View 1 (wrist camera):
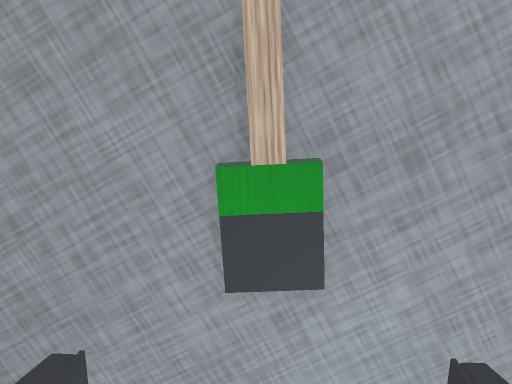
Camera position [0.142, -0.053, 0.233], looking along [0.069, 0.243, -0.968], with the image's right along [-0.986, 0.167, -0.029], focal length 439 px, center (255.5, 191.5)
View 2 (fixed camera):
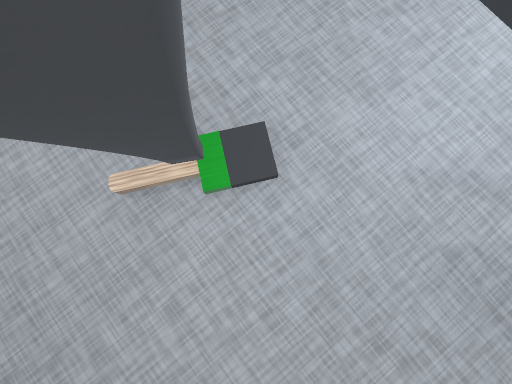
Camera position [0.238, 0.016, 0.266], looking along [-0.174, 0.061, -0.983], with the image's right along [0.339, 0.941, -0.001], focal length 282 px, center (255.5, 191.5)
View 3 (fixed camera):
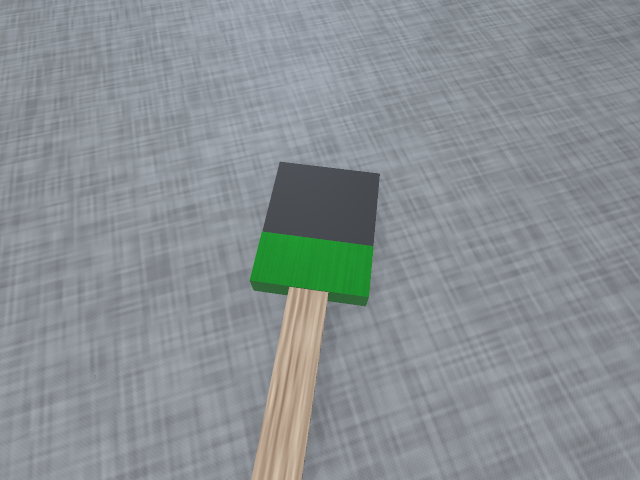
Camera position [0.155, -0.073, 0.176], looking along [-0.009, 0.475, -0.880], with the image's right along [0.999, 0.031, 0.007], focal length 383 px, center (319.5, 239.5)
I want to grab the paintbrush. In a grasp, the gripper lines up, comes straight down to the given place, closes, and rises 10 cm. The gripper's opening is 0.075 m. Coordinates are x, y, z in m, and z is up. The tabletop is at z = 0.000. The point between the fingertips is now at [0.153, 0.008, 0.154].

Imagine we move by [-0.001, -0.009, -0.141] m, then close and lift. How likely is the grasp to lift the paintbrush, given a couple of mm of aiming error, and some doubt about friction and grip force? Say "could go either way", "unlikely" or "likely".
could go either way

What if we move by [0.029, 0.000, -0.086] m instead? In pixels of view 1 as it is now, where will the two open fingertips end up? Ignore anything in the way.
[104, 247] and [290, 250]

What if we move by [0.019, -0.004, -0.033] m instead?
[65, 297] and [329, 302]
